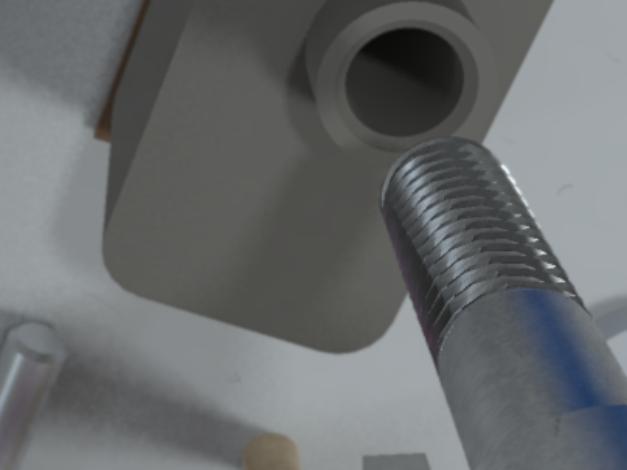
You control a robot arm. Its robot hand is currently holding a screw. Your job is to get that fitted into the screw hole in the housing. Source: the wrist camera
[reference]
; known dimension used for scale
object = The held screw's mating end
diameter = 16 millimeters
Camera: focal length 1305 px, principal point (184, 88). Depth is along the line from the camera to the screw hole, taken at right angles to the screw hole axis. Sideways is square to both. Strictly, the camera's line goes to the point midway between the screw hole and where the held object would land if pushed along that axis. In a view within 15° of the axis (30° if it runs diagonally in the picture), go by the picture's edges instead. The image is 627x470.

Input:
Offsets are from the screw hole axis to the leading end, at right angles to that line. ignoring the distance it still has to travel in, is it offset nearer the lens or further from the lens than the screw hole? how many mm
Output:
further from the lens, 4 mm
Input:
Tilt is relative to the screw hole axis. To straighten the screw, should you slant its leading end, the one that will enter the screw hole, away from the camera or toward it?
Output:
toward
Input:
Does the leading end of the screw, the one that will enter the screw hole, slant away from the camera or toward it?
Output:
away
